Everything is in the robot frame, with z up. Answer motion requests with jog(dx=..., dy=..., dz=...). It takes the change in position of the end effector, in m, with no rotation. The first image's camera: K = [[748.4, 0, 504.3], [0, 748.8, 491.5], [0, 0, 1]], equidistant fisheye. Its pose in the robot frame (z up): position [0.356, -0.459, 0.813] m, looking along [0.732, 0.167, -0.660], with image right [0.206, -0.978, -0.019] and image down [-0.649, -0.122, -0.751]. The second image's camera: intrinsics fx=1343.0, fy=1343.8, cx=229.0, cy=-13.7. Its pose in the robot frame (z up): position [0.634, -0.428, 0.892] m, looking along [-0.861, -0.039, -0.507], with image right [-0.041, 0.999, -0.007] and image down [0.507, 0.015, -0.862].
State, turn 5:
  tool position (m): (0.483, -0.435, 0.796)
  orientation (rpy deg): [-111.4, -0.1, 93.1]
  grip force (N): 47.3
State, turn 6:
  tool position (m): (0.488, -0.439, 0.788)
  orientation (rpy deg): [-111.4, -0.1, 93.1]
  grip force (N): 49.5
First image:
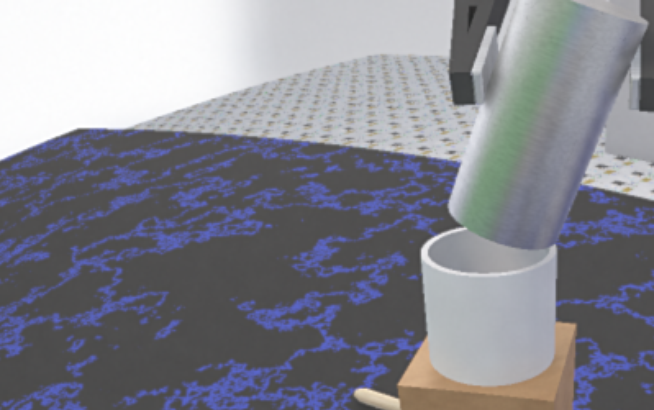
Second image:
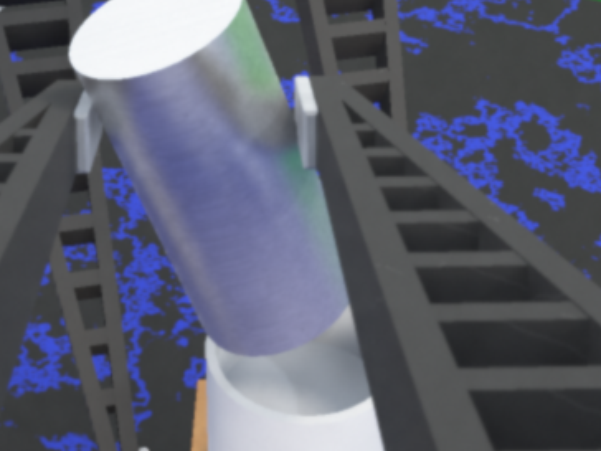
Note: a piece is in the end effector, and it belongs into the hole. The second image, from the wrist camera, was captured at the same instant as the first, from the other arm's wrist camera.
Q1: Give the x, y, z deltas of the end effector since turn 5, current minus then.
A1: (0.005, -0.004, -0.008)

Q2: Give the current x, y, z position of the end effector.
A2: (0.488, -0.439, 0.788)

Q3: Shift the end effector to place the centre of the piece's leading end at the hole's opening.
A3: jog(dx=0.002, dy=0.004, dz=-0.008)

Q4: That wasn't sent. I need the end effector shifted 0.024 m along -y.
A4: jog(dx=0.000, dy=-0.024, dz=0.000)
